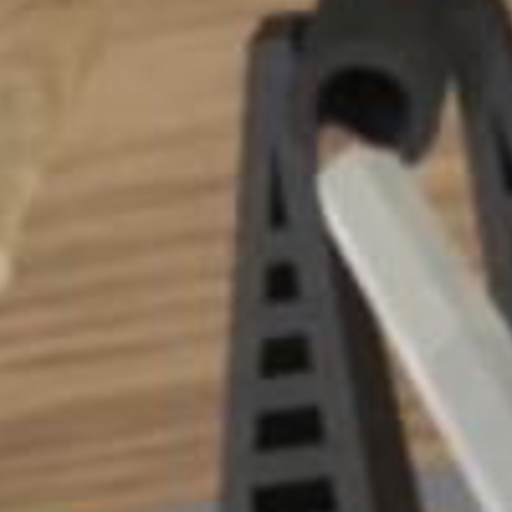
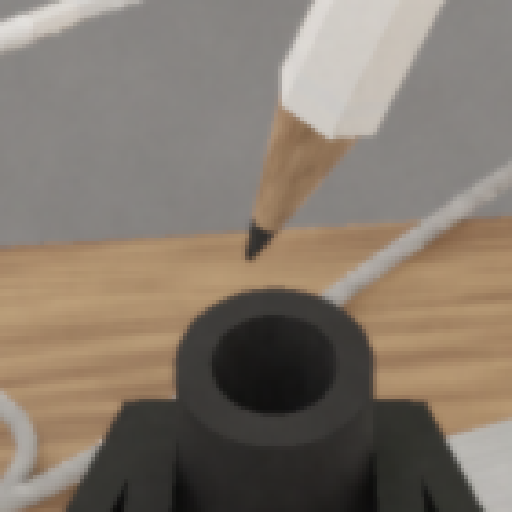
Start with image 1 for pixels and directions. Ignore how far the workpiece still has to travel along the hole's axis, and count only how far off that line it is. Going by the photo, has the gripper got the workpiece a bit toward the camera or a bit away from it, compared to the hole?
A bit toward the camera, 2 mm.

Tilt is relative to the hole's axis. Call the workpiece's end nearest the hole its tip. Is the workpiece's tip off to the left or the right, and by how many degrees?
The left, 18°

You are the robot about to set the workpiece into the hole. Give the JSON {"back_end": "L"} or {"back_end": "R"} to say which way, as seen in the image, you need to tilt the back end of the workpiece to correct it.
{"back_end": "L"}

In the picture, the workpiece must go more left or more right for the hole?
More right

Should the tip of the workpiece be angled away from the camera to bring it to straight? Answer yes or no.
no

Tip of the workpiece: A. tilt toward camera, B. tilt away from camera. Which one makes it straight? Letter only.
A
